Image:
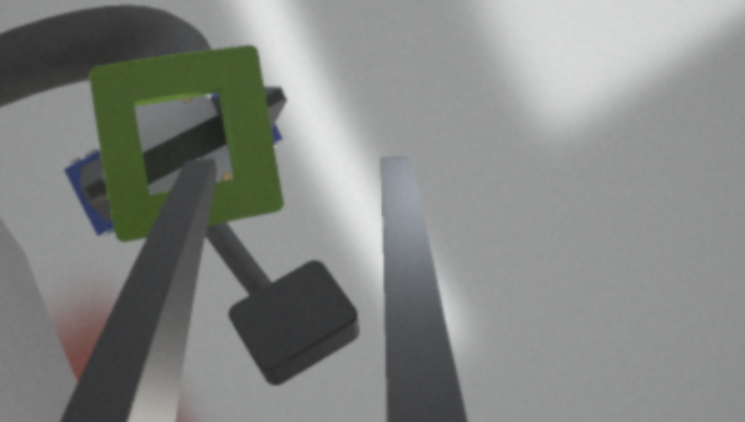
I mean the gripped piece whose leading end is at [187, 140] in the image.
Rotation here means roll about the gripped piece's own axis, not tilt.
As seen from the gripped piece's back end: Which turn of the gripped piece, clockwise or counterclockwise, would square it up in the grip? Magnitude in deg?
17 degrees clockwise

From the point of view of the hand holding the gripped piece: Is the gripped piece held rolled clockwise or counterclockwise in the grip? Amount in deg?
17 degrees counterclockwise

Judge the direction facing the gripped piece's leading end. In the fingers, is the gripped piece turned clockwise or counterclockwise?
Clockwise

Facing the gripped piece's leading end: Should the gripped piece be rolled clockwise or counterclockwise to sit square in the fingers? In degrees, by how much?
17 degrees counterclockwise
